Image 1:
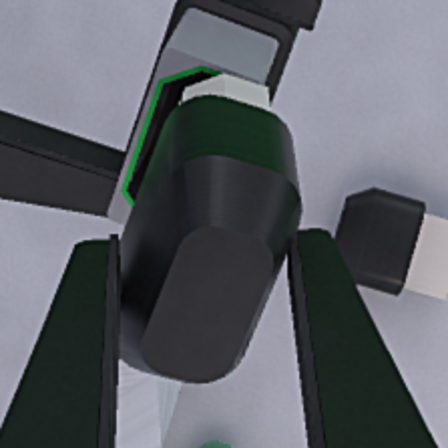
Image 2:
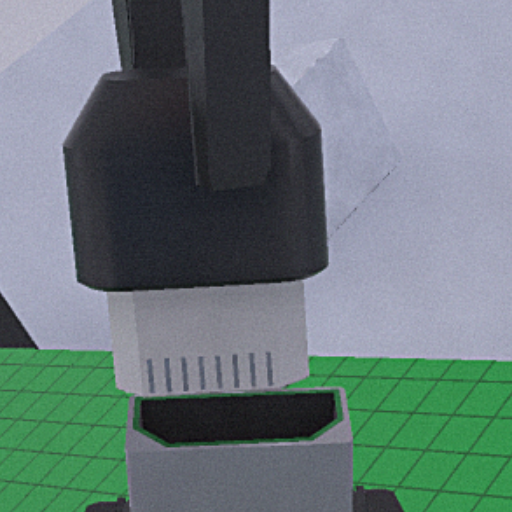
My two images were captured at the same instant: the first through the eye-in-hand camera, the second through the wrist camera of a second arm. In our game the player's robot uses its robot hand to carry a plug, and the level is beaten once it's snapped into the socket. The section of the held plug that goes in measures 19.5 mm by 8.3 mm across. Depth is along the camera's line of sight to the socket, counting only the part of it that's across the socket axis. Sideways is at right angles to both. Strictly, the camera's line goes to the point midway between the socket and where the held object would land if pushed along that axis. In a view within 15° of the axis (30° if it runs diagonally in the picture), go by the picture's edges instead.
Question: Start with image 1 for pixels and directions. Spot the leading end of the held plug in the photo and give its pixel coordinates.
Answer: (200, 152)
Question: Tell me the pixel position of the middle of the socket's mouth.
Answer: (182, 151)
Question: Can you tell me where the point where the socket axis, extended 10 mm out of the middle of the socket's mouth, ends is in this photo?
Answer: (163, 191)
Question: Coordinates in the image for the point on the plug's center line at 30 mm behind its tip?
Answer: (206, 299)
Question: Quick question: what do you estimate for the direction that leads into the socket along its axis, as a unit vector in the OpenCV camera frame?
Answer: [0.07, -0.38, 0.92]
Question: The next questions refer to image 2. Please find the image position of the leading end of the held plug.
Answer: (213, 381)
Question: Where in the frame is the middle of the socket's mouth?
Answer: (238, 418)
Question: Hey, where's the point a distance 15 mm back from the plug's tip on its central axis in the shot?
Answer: (202, 237)
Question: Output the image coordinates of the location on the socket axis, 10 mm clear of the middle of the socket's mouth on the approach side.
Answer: (235, 331)
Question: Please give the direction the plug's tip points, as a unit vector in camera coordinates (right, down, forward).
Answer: [0.04, 0.95, 0.30]
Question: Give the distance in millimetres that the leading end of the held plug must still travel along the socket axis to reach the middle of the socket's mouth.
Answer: 3.3 mm
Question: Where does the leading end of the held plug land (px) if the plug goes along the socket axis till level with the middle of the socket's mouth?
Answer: (215, 409)
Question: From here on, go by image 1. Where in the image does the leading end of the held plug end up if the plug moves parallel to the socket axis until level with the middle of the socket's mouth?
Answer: (206, 140)
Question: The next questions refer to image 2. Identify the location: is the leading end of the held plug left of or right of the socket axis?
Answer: left
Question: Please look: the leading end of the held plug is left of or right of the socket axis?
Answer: left
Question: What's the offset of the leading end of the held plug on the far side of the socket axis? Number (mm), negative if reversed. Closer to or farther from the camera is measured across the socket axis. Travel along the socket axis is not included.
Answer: 2.0
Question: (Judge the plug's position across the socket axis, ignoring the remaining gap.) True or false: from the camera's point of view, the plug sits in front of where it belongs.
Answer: False
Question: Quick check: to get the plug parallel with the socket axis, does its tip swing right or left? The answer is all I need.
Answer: left
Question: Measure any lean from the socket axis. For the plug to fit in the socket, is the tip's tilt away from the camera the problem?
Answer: No
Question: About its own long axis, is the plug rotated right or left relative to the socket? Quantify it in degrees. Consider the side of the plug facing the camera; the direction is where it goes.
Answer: left, 2°
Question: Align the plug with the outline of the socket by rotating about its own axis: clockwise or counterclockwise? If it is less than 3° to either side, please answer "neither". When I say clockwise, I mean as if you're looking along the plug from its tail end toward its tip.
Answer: neither
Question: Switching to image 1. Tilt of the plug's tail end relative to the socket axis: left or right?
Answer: right
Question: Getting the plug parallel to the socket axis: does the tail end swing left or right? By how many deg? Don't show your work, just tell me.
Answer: left, 12°
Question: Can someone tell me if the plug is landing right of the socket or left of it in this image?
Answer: It's landing right of it.
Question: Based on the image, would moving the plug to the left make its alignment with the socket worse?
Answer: No
